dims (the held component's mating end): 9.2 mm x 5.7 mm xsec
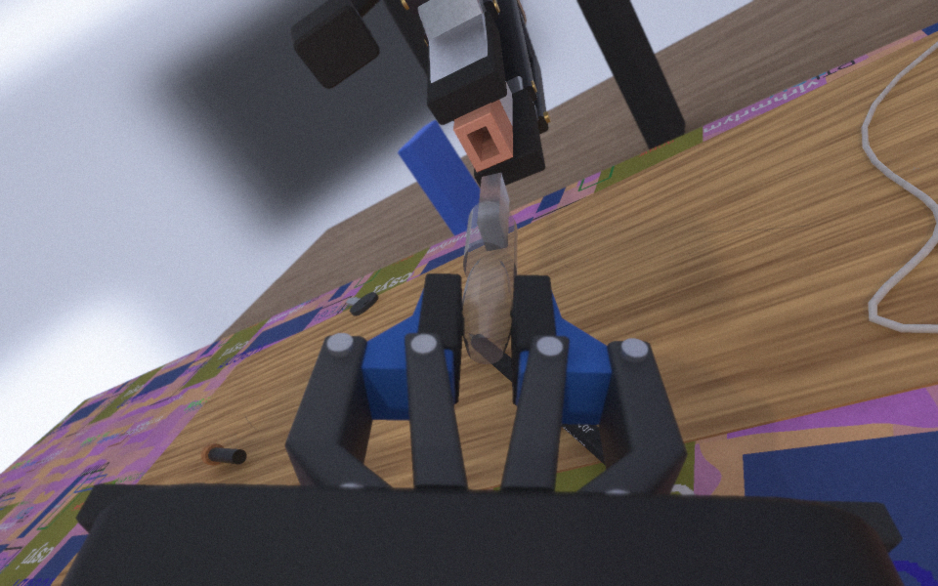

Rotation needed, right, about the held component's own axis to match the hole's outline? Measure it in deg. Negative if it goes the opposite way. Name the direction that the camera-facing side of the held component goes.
-10
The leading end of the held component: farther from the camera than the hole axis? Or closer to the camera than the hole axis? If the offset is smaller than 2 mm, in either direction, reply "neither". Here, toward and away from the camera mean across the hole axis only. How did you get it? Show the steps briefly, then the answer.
Tip at (495, 187), hole at (483, 144)
Gap along the axis ≈ 15.9 mm
Pushed straight in, it lands at (496, 160)
Its miss has a component of 15.2 px farther from the camera
Scale that way ≈ 2.98 px/mm
Offset = 15.2 / 2.98 = 5.1 mm
Answer: Farther
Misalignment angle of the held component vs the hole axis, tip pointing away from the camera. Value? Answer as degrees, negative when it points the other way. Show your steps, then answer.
If it were straight, the held component would be seen about 32° from end-on
It's seen about 32° from end-on
Its tail end leans 32 - 32 = 0°
Answer: 0
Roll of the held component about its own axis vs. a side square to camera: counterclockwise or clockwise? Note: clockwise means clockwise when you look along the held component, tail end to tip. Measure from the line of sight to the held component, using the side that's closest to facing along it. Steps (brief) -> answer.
Across its tip, its midline runs from (486, 189) to (504, 185)
Square to the camera, that would run from (486, 187) to (505, 188)
So it's rolled about 18° counterclockwise
Answer: Counterclockwise
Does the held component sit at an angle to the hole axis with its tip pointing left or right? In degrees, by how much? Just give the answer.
Right, 1 deg
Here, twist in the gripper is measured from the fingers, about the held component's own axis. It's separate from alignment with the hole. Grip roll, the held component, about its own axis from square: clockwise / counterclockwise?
Counterclockwise
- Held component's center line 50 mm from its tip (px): (487, 309)
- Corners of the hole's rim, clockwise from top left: (466, 134), (485, 125), (500, 153), (481, 161)
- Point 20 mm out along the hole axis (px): (481, 179)
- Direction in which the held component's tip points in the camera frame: [0.06, -0.68, 0.73]
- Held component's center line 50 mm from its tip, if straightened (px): (492, 308)
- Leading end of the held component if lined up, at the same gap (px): (481, 171)
